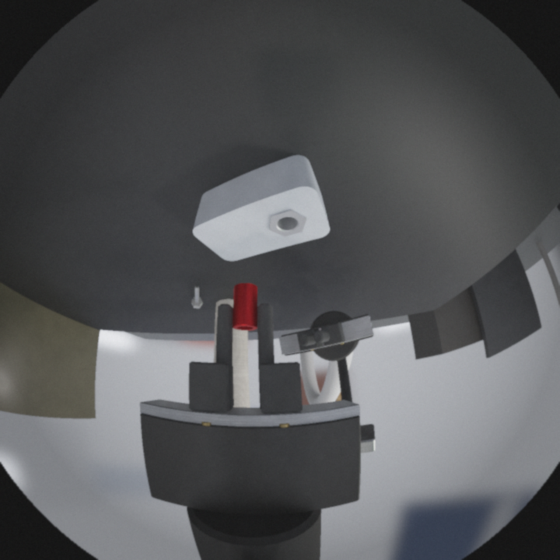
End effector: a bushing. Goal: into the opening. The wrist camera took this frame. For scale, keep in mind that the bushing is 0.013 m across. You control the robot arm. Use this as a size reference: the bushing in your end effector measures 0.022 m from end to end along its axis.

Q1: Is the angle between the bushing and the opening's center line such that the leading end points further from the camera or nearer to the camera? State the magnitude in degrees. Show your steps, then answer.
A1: If it were straight, the bushing would be seen about 66° from end-on
It's seen about 67° from end-on
Its back end leans 67 - 66 = 1° further from the camera, so its leading end points nearer to the camera
Final answer: 1 degree nearer
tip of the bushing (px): [245, 287]
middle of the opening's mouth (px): [287, 224]
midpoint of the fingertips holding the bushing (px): [245, 305]
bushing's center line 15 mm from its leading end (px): [245, 314]
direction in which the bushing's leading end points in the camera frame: [-0.04, -0.90, 0.43]
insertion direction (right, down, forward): [-0.04, -0.90, 0.43]
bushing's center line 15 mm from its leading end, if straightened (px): [245, 314]
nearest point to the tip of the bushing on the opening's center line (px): [292, 286]
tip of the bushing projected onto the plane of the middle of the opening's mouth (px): [248, 225]
